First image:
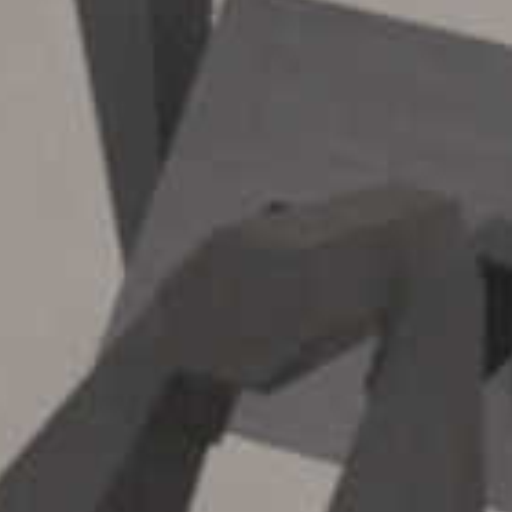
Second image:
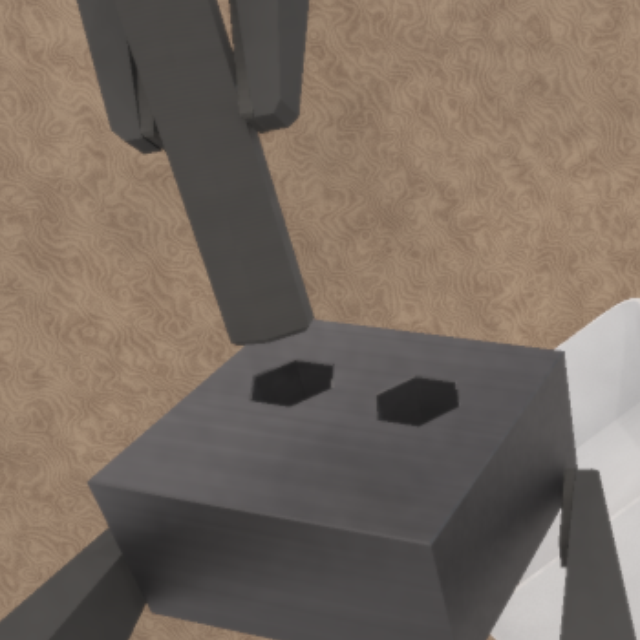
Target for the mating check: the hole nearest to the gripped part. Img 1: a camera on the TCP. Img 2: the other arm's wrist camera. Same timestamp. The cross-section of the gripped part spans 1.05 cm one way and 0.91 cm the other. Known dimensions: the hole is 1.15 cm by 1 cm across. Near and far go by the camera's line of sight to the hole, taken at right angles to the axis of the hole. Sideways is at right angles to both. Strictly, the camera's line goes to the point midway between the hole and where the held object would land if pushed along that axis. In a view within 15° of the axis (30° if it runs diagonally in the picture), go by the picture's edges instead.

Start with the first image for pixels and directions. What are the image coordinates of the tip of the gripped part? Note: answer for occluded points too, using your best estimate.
(414, 243)

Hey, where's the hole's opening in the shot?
(472, 315)

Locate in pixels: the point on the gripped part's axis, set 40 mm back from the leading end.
(277, 297)

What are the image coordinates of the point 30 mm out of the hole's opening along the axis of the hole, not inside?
(337, 254)

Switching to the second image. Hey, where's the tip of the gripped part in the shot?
(275, 334)

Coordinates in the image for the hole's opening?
(292, 381)

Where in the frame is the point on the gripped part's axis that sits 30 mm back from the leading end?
(190, 71)

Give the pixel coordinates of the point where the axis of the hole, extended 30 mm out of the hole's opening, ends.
(222, 157)

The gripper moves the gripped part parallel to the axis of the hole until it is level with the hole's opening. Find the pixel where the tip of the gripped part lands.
(296, 401)

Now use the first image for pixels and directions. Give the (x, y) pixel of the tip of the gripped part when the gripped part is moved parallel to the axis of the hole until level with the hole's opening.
(454, 263)

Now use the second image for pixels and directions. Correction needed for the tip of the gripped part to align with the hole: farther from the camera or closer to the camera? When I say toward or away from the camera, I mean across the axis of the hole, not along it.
farther

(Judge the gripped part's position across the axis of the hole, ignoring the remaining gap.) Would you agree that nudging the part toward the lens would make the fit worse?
Yes

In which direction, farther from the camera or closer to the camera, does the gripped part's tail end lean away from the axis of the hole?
farther

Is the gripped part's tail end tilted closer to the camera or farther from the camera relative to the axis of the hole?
farther
